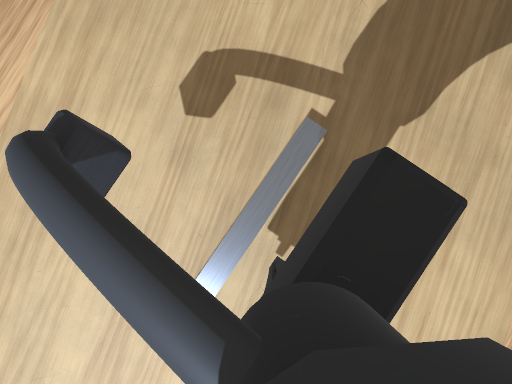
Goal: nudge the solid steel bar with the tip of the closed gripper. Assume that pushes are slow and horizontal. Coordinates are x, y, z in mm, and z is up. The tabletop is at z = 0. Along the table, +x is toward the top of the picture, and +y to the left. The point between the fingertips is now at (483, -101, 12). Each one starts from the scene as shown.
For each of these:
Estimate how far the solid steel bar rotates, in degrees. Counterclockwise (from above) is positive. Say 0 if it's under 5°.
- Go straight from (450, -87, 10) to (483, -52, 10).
-15
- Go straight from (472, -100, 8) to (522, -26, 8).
-45
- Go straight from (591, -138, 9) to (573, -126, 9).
0
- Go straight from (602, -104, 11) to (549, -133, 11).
-20
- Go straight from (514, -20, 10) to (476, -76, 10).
18
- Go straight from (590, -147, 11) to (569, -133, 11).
0
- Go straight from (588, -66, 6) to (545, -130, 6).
-20
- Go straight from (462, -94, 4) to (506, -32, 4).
-35
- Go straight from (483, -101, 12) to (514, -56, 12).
-27
